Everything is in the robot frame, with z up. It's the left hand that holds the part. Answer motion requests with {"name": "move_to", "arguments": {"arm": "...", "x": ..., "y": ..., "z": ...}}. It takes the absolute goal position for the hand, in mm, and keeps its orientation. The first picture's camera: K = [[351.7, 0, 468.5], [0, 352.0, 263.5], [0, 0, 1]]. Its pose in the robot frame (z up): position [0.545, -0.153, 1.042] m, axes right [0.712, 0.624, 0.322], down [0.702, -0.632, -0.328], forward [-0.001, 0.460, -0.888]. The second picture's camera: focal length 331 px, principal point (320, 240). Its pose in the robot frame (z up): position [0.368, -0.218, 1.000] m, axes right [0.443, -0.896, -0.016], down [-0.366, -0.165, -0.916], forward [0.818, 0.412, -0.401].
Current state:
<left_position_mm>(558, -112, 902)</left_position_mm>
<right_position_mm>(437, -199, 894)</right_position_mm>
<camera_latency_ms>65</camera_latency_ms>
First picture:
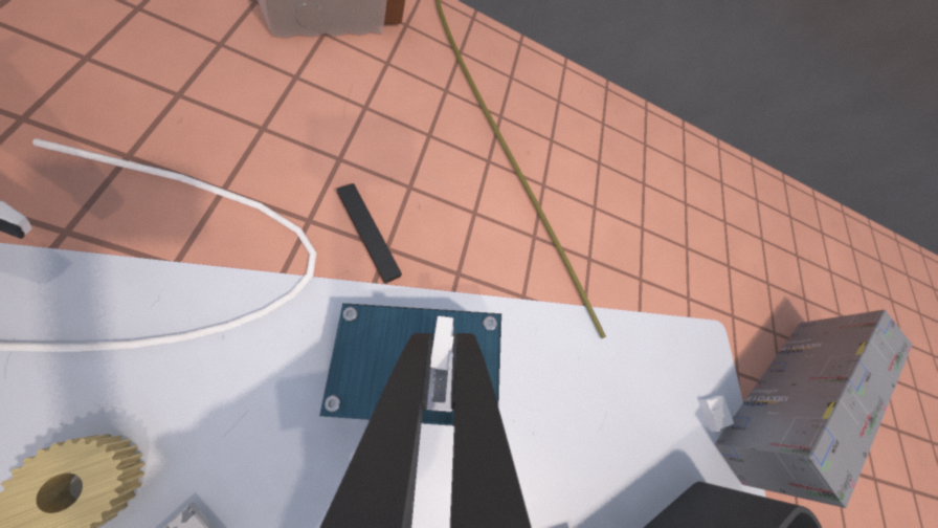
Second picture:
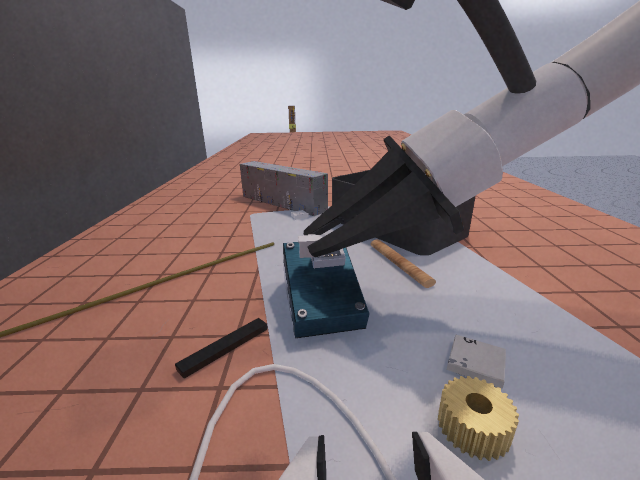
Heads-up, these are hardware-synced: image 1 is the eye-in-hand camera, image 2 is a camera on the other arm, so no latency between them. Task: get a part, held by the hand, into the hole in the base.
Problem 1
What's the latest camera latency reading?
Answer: 65 ms

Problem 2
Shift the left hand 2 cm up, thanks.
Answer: {"name": "move_to", "arguments": {"arm": "left", "x": 558, "y": -112, "z": 922}}
